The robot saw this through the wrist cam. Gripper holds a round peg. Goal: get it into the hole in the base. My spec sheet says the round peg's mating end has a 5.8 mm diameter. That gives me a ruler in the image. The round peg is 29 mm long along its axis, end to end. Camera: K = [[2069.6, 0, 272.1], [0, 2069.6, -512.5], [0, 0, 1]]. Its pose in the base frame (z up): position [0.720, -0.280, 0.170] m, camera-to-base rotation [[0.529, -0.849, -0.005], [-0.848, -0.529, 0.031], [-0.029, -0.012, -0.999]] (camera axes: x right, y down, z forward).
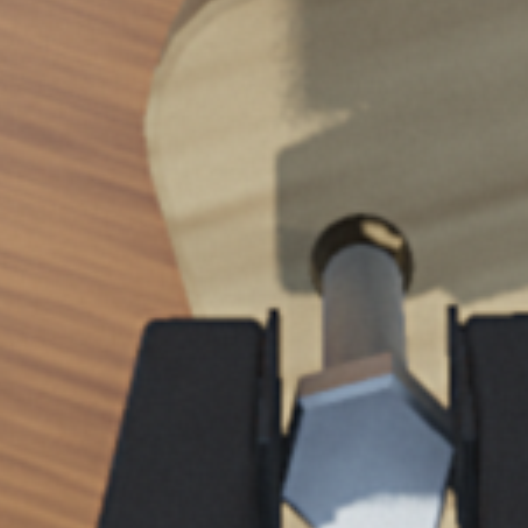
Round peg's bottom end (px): [362, 282]
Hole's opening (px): [361, 266]
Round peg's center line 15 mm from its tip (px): [365, 369]
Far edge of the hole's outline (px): [363, 318]
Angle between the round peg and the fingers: 0°
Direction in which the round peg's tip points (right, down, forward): [0.03, 0.00, 1.00]
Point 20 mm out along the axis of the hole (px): [365, 379]
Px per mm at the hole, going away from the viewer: 13.6
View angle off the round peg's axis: 21°
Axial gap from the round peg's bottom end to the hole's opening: 1.3 mm
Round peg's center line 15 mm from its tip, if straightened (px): [365, 366]
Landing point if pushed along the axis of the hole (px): [362, 276]
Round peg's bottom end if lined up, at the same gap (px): [361, 272]
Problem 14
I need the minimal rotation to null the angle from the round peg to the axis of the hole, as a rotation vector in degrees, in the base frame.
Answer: [0, 1, 0]
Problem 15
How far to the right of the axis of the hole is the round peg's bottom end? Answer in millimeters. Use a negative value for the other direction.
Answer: 0.0
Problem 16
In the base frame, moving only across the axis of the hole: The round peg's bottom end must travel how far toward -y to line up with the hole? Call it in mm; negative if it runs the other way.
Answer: -0.4
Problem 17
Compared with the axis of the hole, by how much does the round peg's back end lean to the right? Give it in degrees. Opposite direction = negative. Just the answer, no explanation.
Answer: 0
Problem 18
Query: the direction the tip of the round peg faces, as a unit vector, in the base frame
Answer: [0.01, 0.00, -1.00]
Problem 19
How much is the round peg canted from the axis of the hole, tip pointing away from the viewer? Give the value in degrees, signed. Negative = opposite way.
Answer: -1
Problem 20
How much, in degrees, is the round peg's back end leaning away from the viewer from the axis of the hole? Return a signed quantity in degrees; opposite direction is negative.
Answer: 1
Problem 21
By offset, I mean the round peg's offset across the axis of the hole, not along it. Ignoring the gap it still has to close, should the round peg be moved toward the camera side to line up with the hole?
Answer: Yes
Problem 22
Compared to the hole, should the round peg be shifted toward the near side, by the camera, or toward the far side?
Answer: Toward the near side, 0.7 mm.
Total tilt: 1°
